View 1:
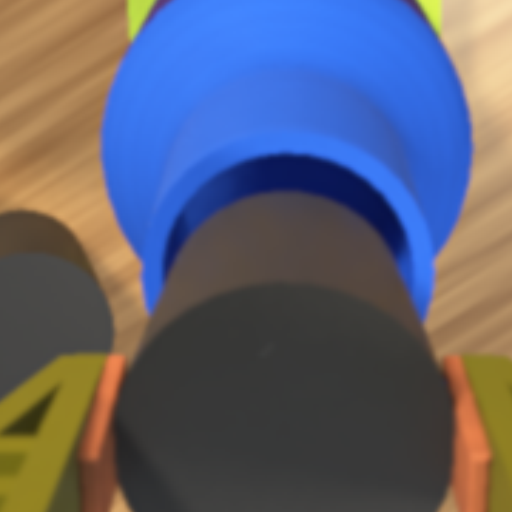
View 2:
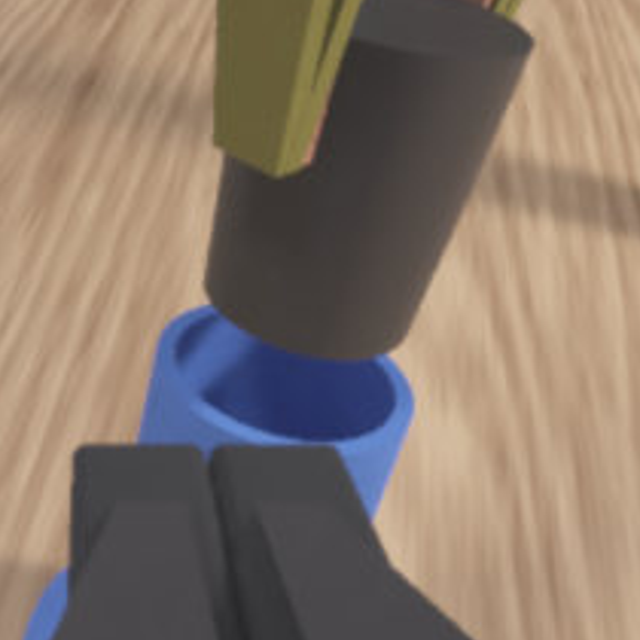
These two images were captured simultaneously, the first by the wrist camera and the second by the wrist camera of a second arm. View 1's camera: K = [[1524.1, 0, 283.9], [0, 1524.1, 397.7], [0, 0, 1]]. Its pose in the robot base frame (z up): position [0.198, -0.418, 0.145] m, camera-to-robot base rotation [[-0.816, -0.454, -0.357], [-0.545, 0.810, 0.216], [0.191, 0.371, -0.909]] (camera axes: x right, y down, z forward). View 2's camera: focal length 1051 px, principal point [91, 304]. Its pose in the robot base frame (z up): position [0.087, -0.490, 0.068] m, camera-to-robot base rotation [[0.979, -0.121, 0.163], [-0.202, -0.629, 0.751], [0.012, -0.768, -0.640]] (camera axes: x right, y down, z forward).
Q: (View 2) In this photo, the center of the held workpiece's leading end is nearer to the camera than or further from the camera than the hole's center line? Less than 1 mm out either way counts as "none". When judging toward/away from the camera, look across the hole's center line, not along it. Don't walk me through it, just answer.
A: none

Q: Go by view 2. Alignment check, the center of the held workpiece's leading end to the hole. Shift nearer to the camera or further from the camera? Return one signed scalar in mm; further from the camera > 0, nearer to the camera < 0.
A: -0.4

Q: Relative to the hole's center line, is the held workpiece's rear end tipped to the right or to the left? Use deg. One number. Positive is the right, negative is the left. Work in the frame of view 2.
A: 0

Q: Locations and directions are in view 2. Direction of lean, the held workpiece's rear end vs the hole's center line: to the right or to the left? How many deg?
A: 0°
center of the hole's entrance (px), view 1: [287, 276]
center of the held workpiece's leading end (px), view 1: [285, 308]
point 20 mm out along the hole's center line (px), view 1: [288, 331]
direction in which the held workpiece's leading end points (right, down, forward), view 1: [0.00, -0.38, 0.92]
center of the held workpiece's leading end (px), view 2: [305, 300]
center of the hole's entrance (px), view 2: [284, 370]
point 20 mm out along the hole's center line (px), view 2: [320, 246]
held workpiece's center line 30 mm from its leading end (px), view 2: [367, 90]
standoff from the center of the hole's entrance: 11.5 mm
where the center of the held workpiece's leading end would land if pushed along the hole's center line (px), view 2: [285, 369]
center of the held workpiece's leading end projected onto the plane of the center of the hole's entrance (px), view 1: [285, 277]
